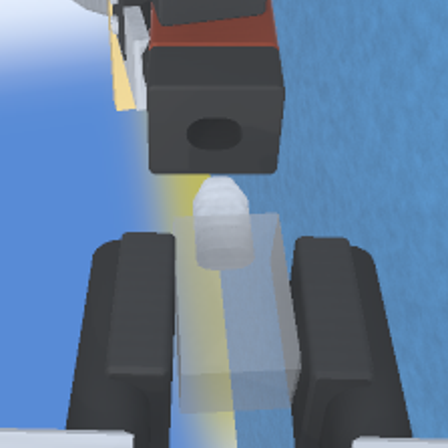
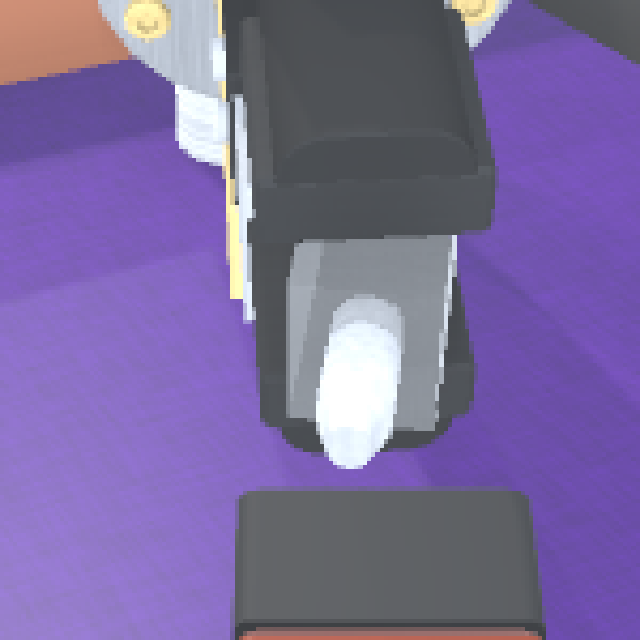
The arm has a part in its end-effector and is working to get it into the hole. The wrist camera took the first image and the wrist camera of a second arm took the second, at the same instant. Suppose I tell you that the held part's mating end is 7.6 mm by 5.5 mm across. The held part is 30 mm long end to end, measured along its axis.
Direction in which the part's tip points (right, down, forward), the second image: [-0.14, 0.70, -0.70]
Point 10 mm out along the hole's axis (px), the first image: (216, 181)
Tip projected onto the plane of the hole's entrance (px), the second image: (352, 585)
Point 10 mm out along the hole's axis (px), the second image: (374, 468)

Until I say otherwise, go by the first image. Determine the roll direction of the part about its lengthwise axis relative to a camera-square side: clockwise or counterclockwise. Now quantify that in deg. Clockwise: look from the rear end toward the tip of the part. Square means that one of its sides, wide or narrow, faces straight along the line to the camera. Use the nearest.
6° clockwise
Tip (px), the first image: (218, 183)

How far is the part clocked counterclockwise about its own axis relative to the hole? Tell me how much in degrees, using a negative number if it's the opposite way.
0
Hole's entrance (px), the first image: (214, 134)

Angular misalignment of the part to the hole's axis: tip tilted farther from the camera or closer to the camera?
Closer
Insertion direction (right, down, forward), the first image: [-0.01, -0.65, 0.76]

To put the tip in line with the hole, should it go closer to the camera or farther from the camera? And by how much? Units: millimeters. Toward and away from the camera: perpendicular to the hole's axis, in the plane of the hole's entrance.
1.7 mm farther

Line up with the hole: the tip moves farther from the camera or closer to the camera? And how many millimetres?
1.7 mm farther
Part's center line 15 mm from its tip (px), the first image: (227, 279)

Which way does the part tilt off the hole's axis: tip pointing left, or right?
Left
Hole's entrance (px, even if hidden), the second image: (378, 584)
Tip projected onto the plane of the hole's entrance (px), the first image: (215, 125)
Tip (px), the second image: (348, 447)

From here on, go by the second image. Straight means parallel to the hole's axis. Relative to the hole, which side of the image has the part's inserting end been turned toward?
Left

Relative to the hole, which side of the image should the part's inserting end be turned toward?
Right
